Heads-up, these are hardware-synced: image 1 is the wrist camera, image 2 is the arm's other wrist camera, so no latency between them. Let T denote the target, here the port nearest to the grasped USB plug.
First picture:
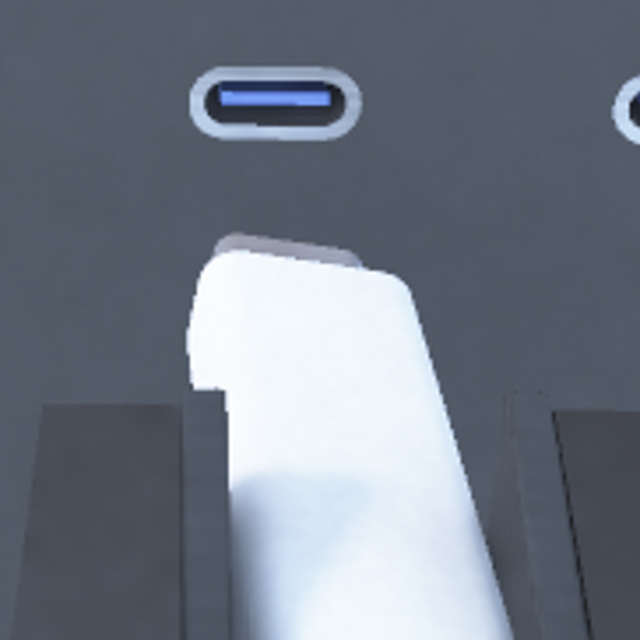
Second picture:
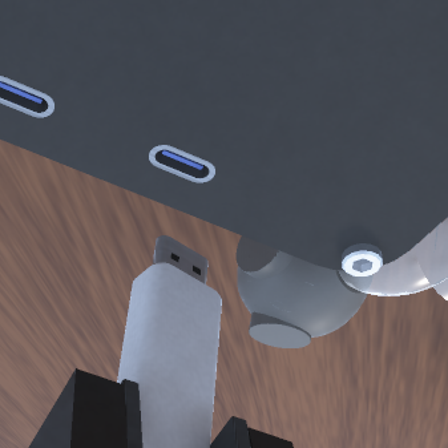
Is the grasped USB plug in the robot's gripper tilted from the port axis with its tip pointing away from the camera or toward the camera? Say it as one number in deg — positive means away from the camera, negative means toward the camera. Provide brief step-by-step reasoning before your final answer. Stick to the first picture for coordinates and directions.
Tip at (287, 260)
30 mm back along its center line: (346, 546)
If it were straight, that would be at (316, 538)
The difference has a component of 10.8 px away from the camera
At about 19.5 px/mm, that's 10.8 / 19.5 = 0.6 mm
Its back end leans asin(0.6 / 30) = 1° that way, so its tip points toward the camera
So: -1
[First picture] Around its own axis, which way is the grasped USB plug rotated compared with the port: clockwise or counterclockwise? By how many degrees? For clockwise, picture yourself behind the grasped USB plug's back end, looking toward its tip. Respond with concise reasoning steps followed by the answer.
Across its tip, its midline runs from (214, 249) to (359, 271)
Matched to the port, that would run from (213, 260) to (361, 259)
So it's rolled about 10° clockwise
So: Clockwise, 10°
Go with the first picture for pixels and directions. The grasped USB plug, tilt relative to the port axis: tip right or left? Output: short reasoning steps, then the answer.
Tip at (287, 260)
30 mm back along its center line: (346, 546)
If it were straight, that would be at (316, 538)
The difference has a component of 29.3 px right
At about 22.41 px/mm, that's 29.3 / 22.41 = 1.3 mm
Its back end leans asin(1.3 / 30) = 2° that way, so its tip points left
So: Left
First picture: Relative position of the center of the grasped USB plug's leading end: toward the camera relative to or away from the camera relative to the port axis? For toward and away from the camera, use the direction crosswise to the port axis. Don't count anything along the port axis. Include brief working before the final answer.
The first picture: tip at (287, 260), port at (275, 103)
The second picture: tip at (182, 250), port at (182, 164)
Let g be the gap along the axis, d the offset away from the first picture's camera, and s the offset to the right in the first picture
s ≈ -0.3 mm
In the first picture it looks 8.7 mm out along the axis: 0.36 g + 0.93 d = 8.7
In the second picture it looks 11.6 mm out along the axis: 0.69 g - 0.69 d - 0.22 s = 11.6
Solving: g = 18.8 mm, d = 2.1 mm
So: Away
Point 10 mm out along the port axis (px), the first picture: (281, 165)
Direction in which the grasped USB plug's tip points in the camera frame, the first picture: [-0.06, -0.38, 0.92]
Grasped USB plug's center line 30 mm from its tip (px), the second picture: (159, 437)
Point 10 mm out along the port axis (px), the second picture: (178, 212)
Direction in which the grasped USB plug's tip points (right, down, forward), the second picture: [0.14, -0.76, 0.64]
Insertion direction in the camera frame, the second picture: [0.10, -0.78, 0.62]
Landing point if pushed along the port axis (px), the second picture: (188, 155)
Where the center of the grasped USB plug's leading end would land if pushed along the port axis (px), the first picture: (273, 134)
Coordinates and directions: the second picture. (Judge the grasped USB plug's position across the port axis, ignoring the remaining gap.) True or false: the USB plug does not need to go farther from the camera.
False
